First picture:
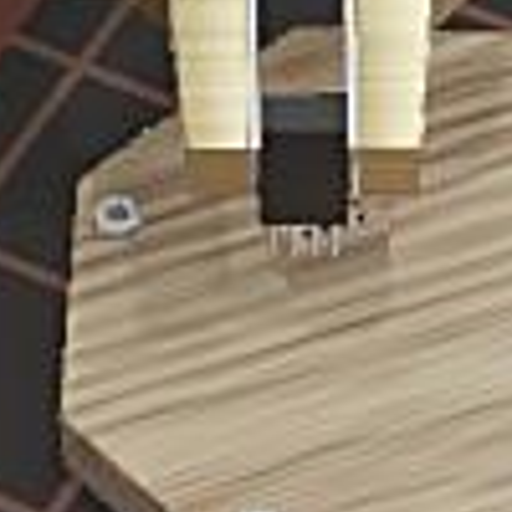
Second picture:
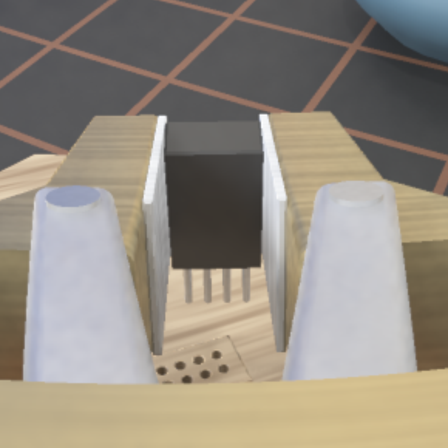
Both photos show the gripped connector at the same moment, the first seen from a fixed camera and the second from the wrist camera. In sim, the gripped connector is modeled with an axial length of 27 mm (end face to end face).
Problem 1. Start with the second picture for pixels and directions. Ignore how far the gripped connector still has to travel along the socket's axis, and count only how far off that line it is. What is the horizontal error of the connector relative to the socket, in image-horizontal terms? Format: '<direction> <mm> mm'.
right 4 mm
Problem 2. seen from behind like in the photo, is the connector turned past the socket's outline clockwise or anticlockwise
clockwise
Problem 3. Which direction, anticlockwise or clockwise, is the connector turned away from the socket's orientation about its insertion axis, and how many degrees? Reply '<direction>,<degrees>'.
clockwise,20
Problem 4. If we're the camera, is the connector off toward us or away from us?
away from us
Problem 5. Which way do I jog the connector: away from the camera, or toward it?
toward
